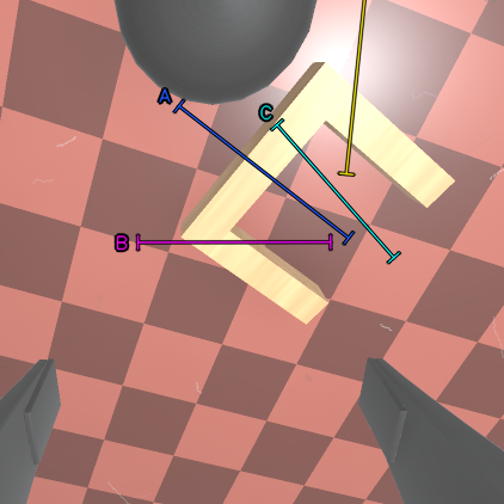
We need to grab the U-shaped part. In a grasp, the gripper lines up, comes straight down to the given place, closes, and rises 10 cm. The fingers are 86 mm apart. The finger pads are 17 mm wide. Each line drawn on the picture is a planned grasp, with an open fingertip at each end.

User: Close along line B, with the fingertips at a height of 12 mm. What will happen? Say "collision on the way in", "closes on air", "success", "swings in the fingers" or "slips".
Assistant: success
